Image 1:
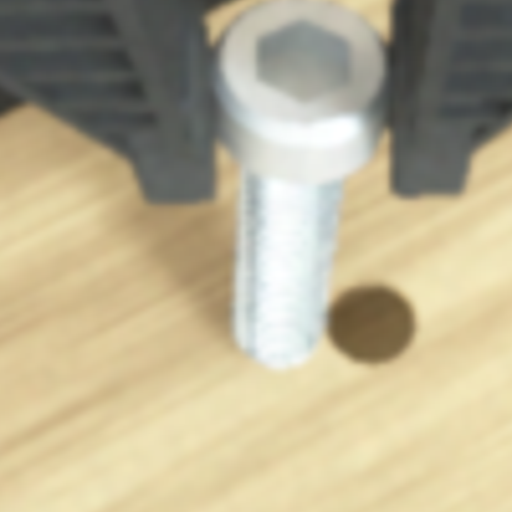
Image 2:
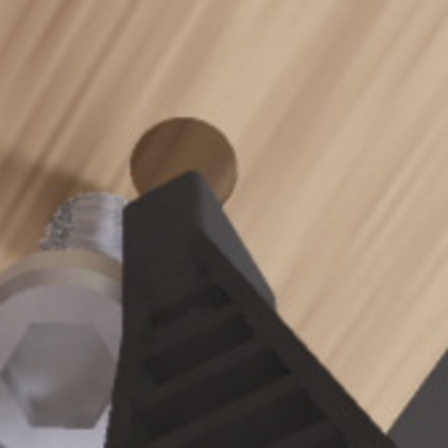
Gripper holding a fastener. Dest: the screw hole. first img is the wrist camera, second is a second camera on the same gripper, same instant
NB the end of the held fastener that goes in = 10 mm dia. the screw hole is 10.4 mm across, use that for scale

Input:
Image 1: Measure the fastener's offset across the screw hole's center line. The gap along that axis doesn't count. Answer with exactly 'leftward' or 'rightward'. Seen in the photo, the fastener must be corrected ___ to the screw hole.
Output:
rightward
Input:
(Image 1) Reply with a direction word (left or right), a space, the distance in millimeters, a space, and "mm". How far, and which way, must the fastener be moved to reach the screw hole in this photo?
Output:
right 10.1 mm
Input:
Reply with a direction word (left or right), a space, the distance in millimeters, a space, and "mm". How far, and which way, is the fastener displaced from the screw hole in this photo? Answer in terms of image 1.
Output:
left 10.1 mm
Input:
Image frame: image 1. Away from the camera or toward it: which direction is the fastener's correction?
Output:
Away from the camera.
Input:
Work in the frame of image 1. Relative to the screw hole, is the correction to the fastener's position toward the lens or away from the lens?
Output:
Away from the lens
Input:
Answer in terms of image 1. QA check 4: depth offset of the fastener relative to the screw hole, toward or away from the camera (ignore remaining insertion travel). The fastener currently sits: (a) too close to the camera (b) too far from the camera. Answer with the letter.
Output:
a
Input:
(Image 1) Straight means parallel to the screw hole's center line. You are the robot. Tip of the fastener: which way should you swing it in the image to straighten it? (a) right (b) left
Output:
a
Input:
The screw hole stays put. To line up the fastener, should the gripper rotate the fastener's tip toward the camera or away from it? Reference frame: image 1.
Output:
Rotate the tip 8° away from the camera.
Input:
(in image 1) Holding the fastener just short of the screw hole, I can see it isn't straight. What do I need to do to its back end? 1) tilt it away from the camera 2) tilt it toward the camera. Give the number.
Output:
2
